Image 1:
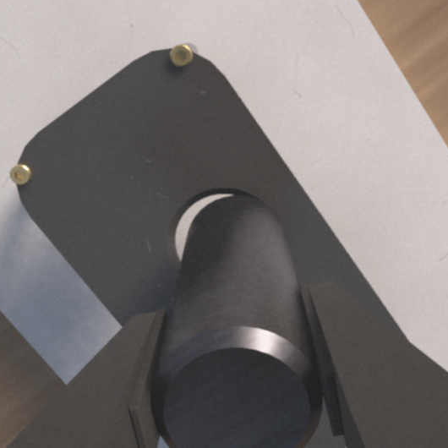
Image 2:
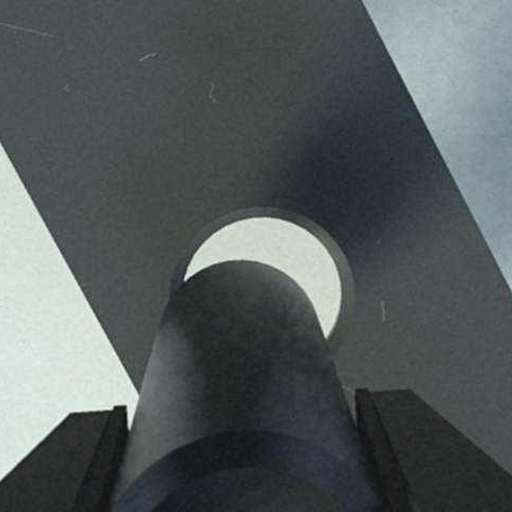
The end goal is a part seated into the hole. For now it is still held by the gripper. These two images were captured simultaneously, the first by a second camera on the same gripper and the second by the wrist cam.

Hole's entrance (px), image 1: x=224, y=243
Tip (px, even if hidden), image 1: x=236, y=241
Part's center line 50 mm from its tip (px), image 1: x=236, y=345
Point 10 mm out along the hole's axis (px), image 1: x=224, y=257
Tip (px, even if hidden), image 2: x=239, y=336
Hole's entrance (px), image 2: x=262, y=299
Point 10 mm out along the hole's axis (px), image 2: x=263, y=317
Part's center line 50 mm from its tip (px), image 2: x=244, y=488
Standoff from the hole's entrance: 8.8 mm
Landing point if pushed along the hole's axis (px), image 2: x=240, y=319
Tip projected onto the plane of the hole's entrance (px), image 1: x=236, y=230
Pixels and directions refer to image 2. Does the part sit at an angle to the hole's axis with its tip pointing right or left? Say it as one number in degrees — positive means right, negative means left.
-1
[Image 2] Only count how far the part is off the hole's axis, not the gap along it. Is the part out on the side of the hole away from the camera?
Yes
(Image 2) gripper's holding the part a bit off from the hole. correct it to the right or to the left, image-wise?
to the right
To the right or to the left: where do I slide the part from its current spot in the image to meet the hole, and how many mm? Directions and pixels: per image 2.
To the right, 3.5 mm
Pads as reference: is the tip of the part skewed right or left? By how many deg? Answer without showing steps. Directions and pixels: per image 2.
Left, 1°
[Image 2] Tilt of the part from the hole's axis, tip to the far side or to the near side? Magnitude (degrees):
Far side, 1°
